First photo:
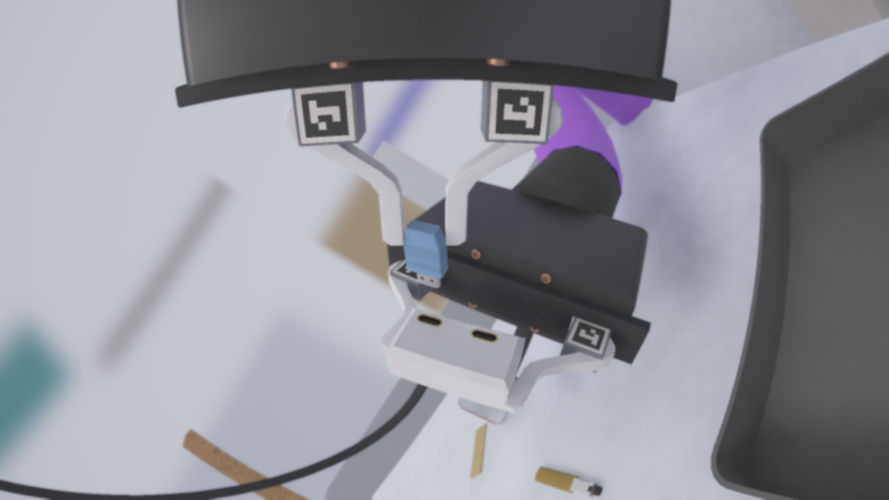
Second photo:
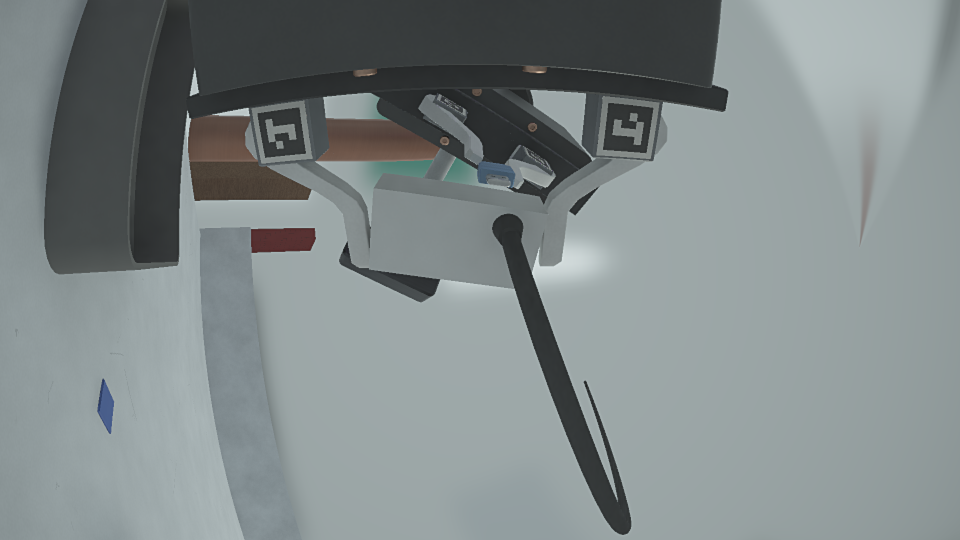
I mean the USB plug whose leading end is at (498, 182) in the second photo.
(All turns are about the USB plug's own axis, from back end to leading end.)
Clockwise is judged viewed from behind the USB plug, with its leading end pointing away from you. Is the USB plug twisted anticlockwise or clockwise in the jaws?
Clockwise
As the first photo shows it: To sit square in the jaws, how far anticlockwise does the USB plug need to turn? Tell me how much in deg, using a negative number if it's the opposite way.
23.7
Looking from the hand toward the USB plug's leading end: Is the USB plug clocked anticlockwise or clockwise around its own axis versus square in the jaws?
Clockwise
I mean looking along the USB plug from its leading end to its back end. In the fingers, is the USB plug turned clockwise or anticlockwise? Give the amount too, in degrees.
23.7° anticlockwise
